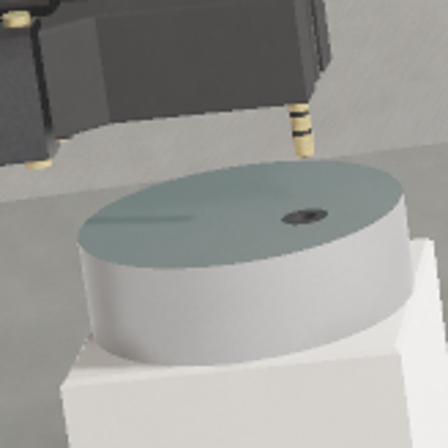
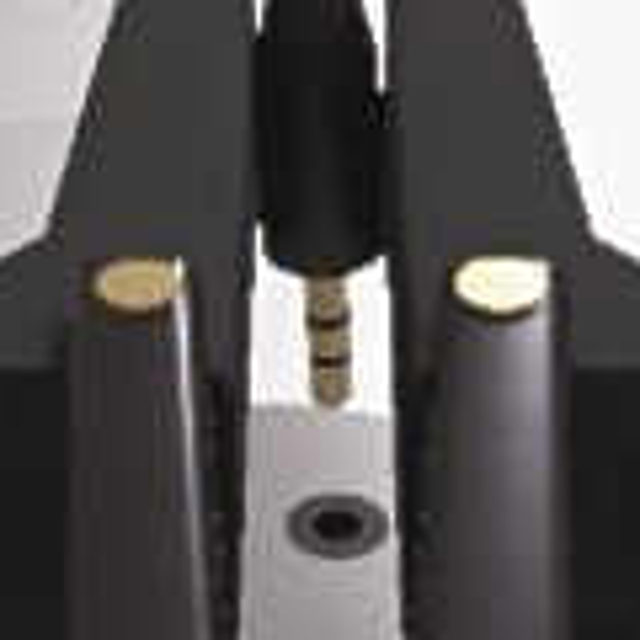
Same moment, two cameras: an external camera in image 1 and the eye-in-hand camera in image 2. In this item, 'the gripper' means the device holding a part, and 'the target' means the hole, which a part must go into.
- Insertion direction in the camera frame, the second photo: [0.00, 0.90, 0.44]
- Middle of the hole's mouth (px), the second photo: (337, 525)
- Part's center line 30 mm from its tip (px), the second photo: (315, 52)
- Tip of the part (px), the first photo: (305, 156)
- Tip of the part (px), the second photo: (331, 399)
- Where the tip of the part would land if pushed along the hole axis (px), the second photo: (331, 514)

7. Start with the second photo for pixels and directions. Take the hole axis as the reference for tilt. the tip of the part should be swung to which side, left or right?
left

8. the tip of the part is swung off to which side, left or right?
right
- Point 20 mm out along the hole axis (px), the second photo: (338, 314)
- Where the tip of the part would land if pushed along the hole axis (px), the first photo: (313, 215)
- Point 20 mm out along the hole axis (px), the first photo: (290, 111)

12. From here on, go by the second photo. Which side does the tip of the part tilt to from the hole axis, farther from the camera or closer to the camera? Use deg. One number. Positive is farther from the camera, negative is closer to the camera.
1
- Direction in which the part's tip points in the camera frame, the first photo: [0.09, 0.97, 0.21]
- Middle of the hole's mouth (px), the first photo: (305, 216)

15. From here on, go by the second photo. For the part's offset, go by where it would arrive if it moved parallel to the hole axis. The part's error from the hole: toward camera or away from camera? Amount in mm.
Away from camera, 1.4 mm.

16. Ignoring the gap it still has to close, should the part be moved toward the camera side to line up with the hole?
Yes
